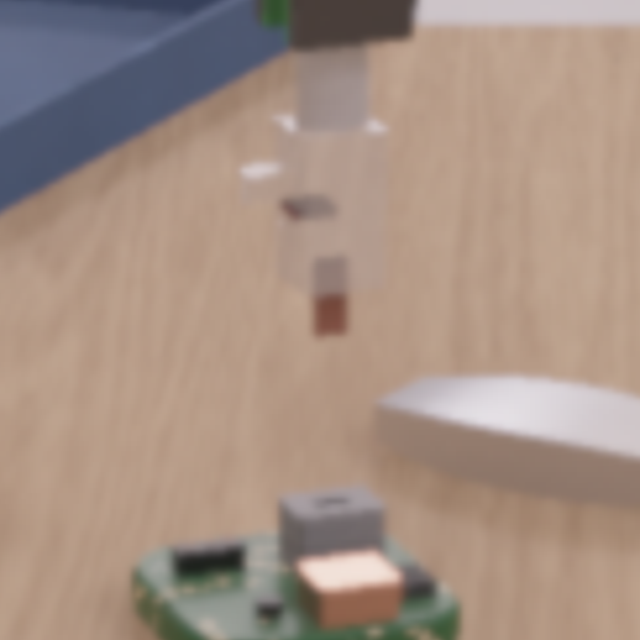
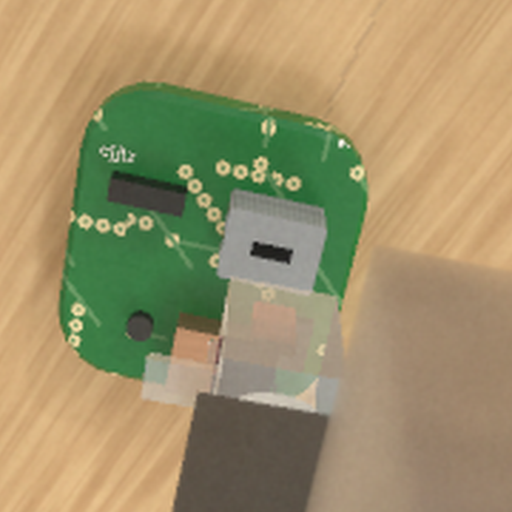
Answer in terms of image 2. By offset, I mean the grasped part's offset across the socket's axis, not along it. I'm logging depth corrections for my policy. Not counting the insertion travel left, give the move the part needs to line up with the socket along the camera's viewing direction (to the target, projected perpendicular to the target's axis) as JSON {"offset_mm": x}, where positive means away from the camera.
{"offset_mm": 1.2}
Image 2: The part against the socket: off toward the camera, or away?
toward the camera
